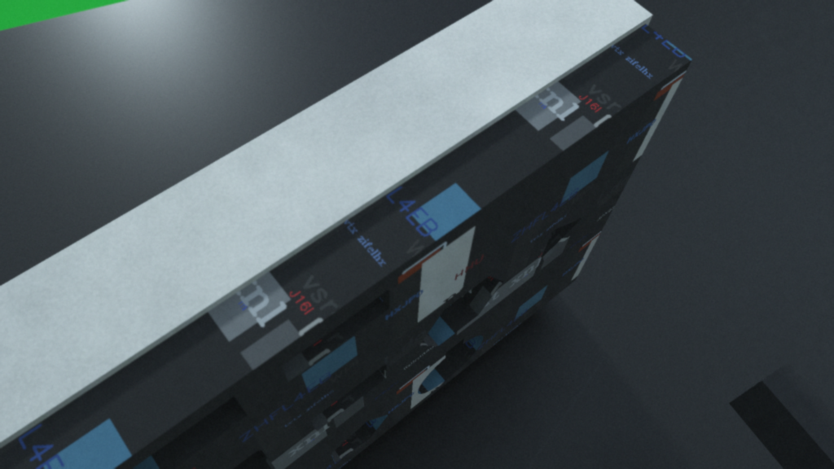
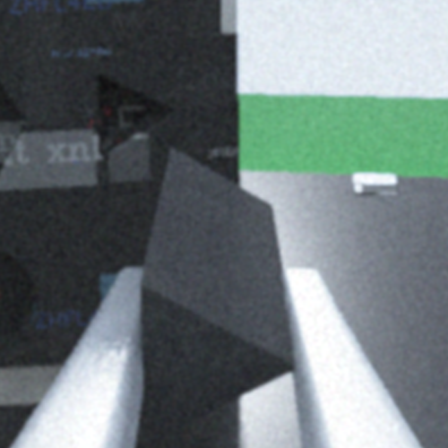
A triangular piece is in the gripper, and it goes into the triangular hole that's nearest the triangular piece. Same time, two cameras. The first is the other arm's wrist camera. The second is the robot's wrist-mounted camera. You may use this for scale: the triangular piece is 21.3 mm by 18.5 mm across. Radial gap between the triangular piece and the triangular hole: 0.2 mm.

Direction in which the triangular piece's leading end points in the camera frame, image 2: [0.01, -0.26, 0.96]
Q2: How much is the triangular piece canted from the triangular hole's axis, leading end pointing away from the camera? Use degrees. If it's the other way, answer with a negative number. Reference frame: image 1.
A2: 4
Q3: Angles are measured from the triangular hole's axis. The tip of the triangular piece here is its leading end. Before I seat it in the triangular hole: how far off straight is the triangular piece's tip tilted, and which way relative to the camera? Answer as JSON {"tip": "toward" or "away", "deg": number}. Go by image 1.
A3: {"tip": "away", "deg": 4}
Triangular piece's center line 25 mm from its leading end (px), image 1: (823, 455)
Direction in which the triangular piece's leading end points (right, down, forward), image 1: [-0.52, -0.75, 0.41]
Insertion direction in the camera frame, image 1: [-0.63, -0.69, 0.36]
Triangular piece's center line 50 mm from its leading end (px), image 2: (197, 321)
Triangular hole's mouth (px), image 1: (560, 237)
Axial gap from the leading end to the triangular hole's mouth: 71.3 mm
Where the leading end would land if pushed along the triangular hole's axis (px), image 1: (586, 219)
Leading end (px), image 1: (759, 382)
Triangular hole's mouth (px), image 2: (124, 115)
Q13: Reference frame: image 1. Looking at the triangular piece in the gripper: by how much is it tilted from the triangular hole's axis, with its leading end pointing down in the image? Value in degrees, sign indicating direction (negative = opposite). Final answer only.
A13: -6
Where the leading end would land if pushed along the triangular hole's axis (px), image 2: (173, 119)
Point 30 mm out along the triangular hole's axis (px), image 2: (127, 143)
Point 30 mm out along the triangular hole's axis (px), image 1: (628, 304)
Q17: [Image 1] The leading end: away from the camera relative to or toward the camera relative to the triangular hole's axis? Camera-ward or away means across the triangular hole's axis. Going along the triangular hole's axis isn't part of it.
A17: Away
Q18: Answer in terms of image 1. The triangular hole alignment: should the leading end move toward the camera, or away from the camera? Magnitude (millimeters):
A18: Toward, 8.1 mm
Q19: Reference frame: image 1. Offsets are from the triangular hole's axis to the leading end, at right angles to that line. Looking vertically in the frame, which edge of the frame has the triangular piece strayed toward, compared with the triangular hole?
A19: The top edge
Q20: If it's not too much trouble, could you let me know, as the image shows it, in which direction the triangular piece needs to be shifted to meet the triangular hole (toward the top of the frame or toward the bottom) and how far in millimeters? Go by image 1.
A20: Toward the bottom of the frame, 10.2 mm
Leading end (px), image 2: (205, 204)
